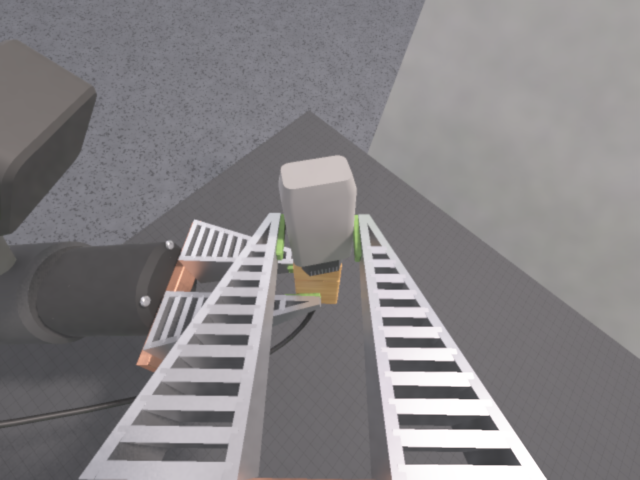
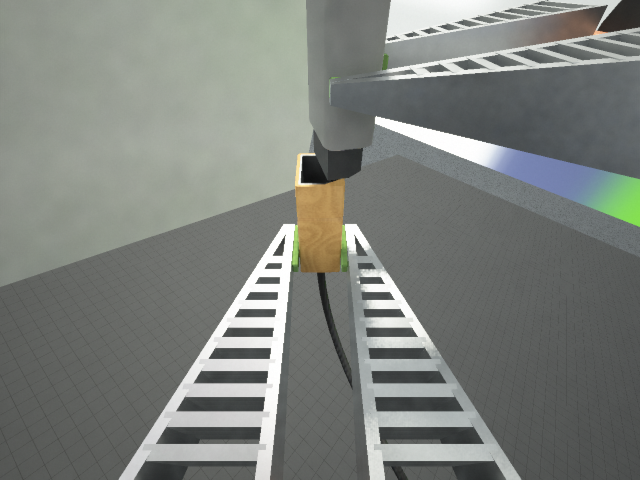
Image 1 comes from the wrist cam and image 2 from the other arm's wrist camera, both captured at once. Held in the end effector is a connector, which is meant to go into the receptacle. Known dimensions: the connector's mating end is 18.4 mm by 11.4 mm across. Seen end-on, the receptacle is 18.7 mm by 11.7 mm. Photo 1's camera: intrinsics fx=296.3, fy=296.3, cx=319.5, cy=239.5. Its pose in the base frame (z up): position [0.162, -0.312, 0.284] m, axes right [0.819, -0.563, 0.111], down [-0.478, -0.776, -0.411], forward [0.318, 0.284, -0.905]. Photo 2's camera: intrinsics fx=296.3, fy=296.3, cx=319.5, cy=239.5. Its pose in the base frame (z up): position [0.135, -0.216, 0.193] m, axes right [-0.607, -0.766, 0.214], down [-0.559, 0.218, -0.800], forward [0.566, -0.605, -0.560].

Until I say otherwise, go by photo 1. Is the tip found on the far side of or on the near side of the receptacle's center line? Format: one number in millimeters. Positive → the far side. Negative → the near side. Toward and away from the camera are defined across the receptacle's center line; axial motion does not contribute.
-6

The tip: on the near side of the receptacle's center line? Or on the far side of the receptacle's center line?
near side
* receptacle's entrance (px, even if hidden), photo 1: (317, 253)

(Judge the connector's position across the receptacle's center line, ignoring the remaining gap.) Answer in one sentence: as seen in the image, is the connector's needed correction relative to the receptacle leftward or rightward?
Its needed correction is leftward.

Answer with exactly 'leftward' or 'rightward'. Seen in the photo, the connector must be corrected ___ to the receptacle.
leftward
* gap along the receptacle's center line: 1 mm
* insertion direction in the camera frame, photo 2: [0.00, 0.75, 0.66]

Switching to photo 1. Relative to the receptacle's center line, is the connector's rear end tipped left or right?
left

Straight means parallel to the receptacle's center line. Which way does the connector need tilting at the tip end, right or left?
Left
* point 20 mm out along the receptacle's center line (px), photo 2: (319, 102)
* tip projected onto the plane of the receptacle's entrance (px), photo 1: (321, 264)
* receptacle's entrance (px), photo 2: (319, 168)
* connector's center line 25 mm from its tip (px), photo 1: (319, 227)
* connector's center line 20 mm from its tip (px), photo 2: (340, 98)
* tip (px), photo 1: (321, 263)

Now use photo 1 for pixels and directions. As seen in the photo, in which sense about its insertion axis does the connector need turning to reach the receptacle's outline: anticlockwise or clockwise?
clockwise
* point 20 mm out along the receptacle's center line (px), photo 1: (318, 225)
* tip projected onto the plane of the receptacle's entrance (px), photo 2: (337, 165)

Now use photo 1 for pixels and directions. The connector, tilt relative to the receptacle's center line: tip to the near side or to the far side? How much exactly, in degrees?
0 degrees
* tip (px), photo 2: (337, 163)
